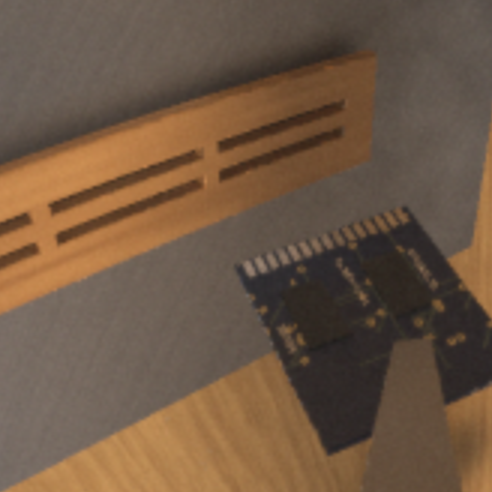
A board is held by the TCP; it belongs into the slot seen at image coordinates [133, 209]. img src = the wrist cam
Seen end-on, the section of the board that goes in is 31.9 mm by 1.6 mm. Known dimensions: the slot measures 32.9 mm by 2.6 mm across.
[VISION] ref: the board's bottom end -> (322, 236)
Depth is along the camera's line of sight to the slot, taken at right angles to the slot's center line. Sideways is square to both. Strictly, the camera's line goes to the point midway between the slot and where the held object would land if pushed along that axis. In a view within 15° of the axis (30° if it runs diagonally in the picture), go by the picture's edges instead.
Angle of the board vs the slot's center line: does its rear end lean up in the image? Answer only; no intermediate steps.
no

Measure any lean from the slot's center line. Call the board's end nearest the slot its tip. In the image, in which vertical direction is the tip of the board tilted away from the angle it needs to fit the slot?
Up

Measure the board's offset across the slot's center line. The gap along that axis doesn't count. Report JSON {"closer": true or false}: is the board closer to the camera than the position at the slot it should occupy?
{"closer": false}

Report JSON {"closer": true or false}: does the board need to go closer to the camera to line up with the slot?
{"closer": true}

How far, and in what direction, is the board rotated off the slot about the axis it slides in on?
8.6 degrees counterclockwise
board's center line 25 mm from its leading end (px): (386, 341)
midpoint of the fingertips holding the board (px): (414, 358)
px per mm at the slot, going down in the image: 5.1
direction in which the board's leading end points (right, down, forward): [-0.46, -0.64, 0.62]
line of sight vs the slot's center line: 38.6°
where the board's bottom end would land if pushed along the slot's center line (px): (216, 155)
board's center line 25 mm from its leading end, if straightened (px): (424, 313)
